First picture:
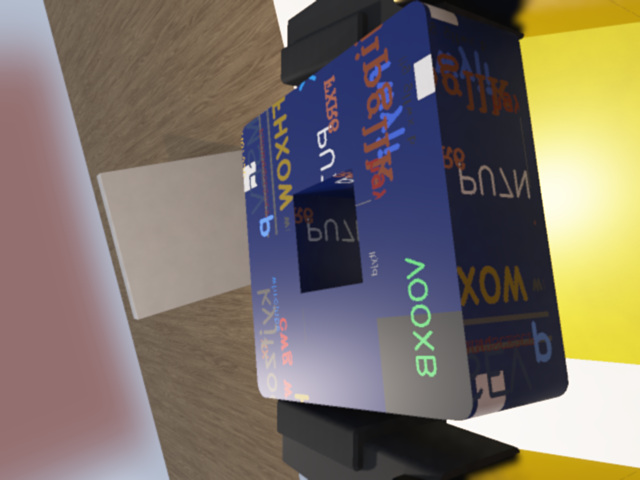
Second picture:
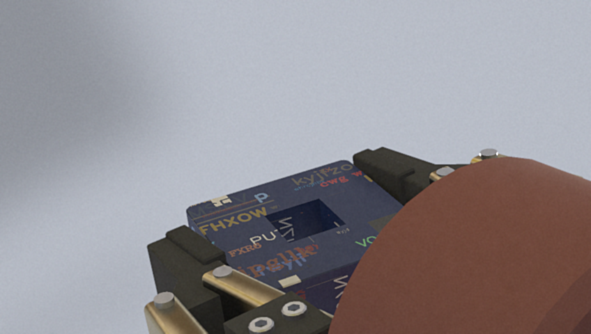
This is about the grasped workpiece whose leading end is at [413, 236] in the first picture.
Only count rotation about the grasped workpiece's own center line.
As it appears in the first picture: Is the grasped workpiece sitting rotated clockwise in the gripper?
No

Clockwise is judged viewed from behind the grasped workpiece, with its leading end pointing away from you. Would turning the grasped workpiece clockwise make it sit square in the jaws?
Yes

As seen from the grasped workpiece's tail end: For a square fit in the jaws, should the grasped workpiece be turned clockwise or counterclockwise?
Clockwise
